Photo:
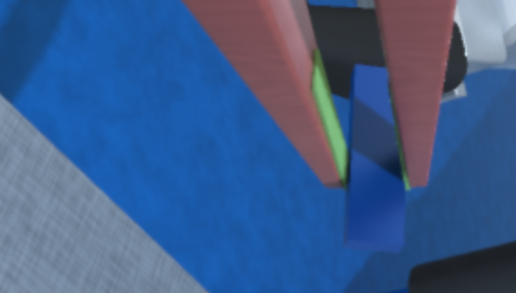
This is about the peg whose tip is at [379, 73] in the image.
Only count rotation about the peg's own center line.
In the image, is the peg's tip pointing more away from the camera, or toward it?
Away
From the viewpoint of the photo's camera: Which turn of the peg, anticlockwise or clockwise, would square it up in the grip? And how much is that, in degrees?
Anticlockwise, 17 degrees
